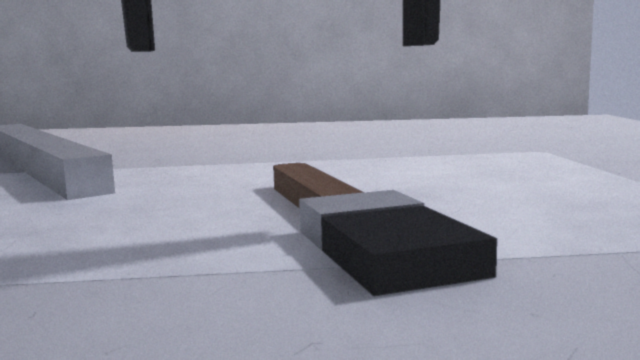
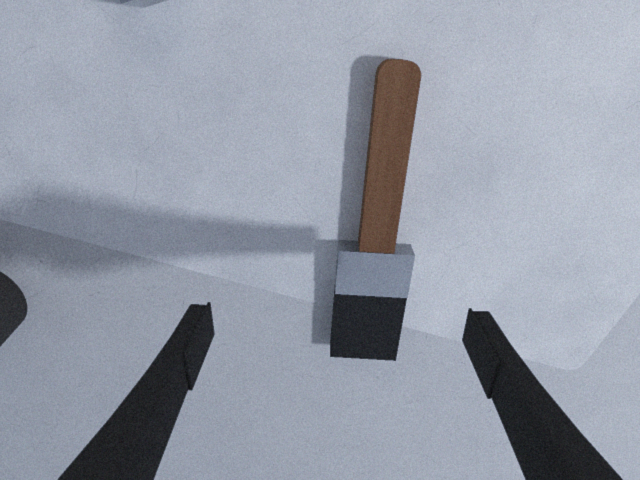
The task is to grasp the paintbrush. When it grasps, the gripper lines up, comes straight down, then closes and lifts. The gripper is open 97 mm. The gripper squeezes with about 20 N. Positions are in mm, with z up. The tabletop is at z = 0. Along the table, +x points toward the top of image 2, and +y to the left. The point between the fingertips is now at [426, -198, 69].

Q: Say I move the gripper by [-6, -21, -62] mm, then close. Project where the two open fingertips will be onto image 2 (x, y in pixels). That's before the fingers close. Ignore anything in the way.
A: [283, 255] and [468, 259]

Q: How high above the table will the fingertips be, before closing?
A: 7 mm

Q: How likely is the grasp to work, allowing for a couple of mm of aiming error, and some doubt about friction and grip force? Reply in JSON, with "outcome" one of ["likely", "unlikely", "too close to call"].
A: {"outcome": "likely"}
